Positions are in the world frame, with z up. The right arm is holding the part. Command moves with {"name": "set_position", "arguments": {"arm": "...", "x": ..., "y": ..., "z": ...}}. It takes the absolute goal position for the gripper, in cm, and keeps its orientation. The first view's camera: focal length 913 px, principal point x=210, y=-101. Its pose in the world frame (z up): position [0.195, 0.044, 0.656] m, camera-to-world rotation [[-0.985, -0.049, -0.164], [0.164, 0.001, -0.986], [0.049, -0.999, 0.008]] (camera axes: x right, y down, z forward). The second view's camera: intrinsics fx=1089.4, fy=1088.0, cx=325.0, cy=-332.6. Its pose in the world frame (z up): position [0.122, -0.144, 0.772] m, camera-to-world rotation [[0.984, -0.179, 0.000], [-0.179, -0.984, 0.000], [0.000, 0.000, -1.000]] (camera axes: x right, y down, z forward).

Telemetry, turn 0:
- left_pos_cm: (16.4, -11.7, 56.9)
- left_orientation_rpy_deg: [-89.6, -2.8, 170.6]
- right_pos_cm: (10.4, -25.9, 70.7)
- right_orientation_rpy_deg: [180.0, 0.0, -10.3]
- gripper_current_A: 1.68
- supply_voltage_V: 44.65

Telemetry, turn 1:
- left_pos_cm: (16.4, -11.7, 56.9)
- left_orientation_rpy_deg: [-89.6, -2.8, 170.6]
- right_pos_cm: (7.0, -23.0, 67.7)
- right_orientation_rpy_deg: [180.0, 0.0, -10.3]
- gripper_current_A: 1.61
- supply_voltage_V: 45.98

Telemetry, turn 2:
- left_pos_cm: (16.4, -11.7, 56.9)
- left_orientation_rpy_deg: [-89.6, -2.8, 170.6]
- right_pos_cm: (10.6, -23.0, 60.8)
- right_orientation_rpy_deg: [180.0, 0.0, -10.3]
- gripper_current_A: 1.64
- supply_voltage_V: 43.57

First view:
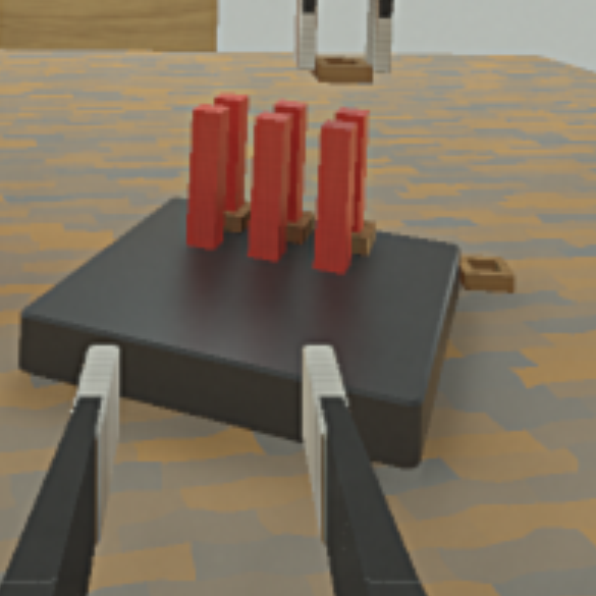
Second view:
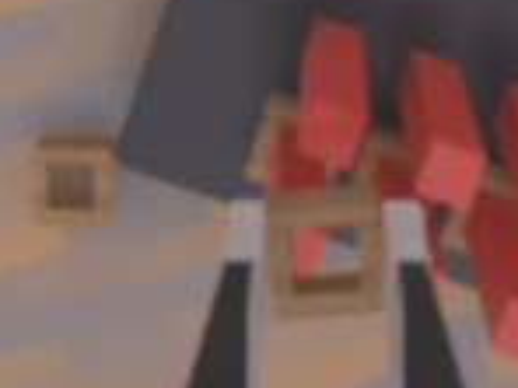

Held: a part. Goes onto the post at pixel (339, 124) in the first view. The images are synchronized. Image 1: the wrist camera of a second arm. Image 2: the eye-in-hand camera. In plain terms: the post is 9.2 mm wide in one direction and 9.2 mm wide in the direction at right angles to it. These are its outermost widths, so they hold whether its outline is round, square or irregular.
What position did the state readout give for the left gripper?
(16.4, -11.7, 56.9)

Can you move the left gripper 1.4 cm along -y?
{"name": "set_position", "arguments": {"arm": "left", "x": 16.4, "y": -13.1, "z": 56.9}}
